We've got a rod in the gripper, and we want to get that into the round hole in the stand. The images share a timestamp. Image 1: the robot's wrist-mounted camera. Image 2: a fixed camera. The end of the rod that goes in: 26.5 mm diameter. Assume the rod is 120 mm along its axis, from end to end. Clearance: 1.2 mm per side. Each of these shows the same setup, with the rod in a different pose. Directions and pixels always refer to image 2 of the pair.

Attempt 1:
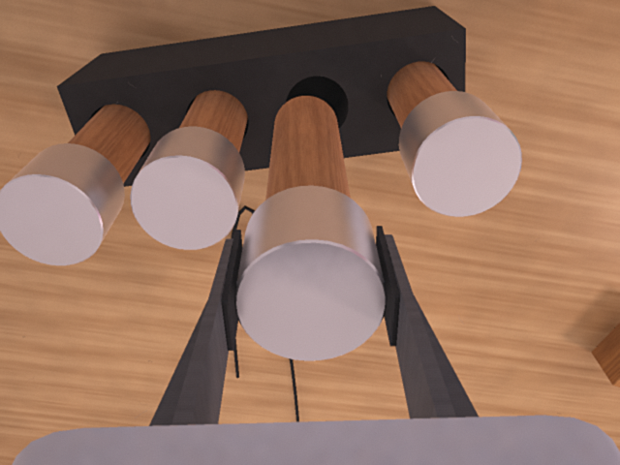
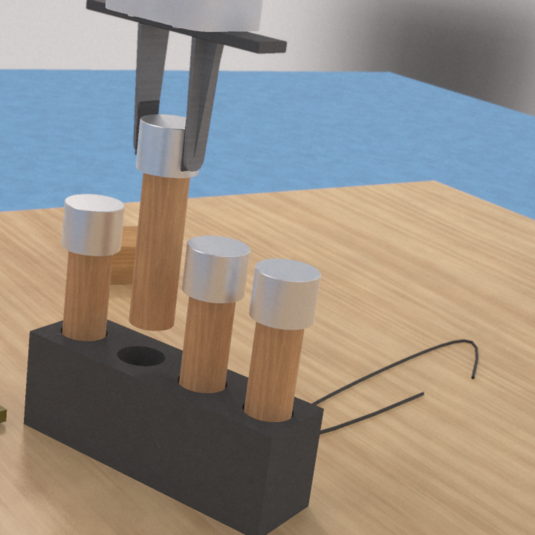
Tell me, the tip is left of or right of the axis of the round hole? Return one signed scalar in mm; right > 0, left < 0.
4.0
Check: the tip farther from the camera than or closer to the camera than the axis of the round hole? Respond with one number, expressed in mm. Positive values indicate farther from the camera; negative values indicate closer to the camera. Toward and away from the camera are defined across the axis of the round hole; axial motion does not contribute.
-3.3
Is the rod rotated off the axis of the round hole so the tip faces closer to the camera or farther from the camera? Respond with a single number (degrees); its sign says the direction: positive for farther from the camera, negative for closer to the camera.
0
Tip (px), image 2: (151, 322)

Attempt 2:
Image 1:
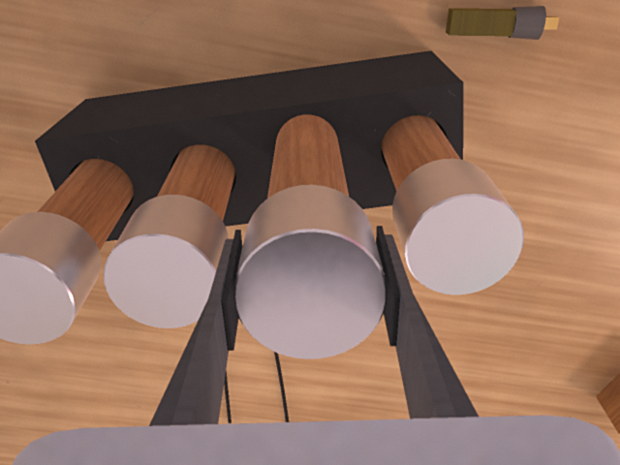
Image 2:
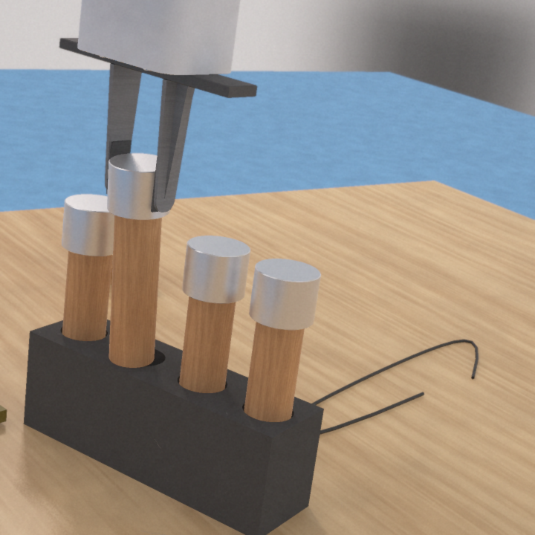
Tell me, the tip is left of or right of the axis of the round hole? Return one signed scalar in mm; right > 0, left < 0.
-5.6
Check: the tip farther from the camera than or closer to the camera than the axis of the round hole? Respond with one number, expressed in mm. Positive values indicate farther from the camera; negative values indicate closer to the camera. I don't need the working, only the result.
-5.7
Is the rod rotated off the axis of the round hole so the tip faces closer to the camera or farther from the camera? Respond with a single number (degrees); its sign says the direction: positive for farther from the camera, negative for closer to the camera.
3
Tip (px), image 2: (131, 357)
